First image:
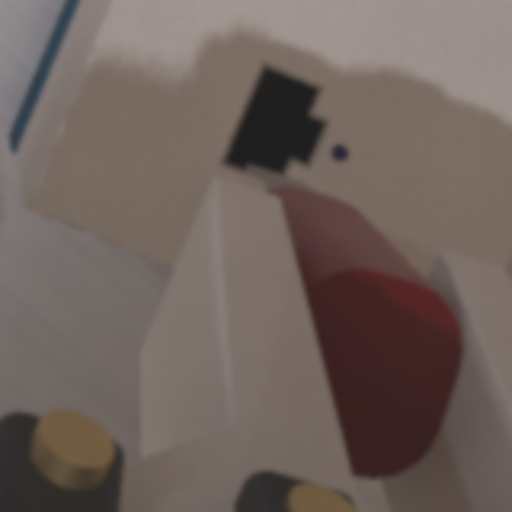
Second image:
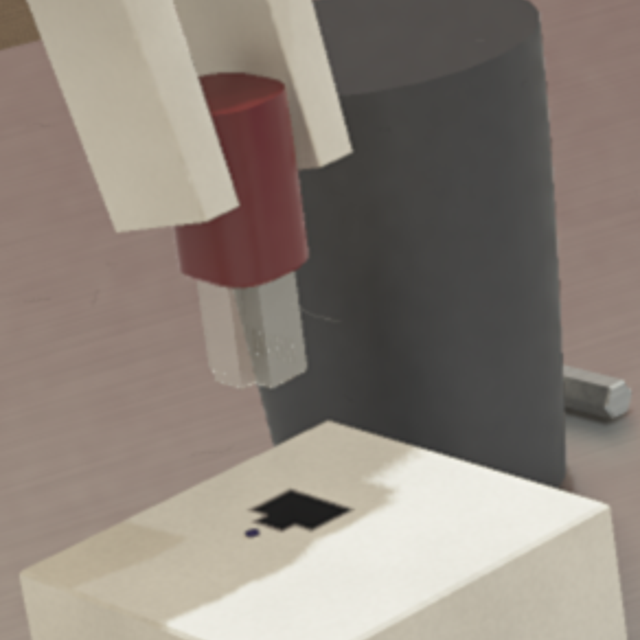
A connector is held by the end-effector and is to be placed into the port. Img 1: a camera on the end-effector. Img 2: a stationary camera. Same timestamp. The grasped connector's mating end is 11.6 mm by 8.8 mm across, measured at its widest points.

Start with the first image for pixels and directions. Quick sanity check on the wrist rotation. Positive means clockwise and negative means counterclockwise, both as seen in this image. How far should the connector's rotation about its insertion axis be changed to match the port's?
4°
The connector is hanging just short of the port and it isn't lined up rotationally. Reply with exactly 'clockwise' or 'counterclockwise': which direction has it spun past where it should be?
counterclockwise
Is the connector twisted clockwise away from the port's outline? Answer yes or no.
No
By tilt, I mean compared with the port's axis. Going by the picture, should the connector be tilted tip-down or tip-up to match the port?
tip-up
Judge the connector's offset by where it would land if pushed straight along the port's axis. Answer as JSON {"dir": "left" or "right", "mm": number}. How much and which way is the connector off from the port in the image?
{"dir": "left", "mm": 4.9}
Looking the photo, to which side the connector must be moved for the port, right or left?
Right
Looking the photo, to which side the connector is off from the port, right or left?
Left
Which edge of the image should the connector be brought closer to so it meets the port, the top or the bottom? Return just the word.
top
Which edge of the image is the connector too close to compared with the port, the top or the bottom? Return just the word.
bottom
